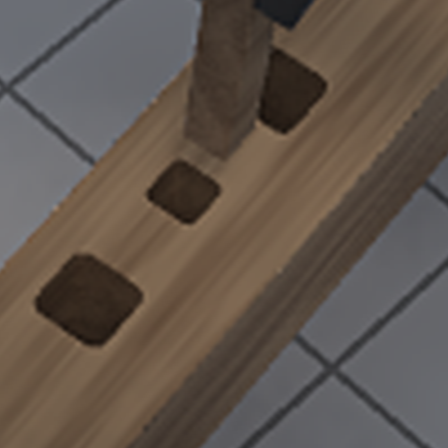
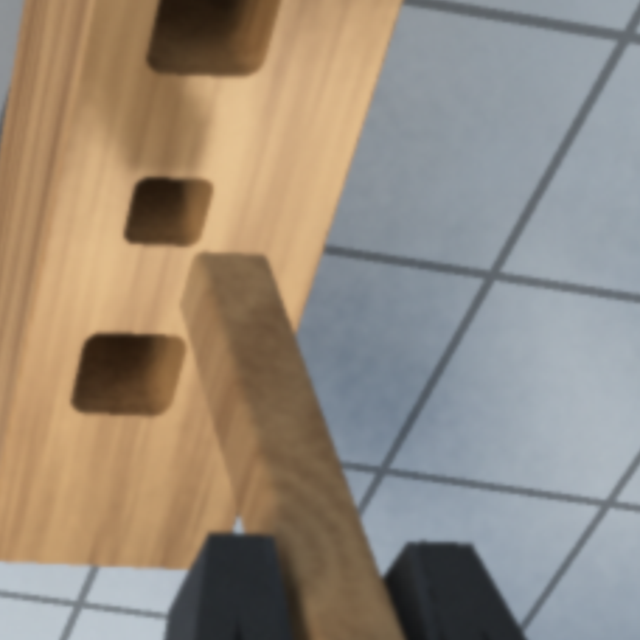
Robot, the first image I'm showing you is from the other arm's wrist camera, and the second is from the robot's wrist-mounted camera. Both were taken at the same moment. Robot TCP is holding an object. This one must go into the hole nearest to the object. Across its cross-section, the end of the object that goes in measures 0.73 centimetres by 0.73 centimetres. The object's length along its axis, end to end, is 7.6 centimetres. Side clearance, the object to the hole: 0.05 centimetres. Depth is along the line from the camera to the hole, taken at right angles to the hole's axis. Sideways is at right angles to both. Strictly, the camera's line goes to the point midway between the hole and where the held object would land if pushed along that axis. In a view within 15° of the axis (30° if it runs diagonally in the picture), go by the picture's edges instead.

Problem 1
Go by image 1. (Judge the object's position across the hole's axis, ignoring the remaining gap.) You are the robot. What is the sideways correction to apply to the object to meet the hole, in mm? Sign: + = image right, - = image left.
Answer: -2.9 mm
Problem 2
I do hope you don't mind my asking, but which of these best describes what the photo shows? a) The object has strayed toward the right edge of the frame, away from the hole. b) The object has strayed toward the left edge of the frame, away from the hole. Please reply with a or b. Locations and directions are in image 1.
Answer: a
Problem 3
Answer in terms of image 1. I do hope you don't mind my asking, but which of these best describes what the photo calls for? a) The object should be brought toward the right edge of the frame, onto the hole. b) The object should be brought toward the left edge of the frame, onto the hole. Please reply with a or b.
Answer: b
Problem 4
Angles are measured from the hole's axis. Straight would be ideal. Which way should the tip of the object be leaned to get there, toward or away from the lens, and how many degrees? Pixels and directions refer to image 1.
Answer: Toward the lens, 2°
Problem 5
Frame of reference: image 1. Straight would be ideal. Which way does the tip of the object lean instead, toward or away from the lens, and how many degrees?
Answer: Away from the lens, 2°
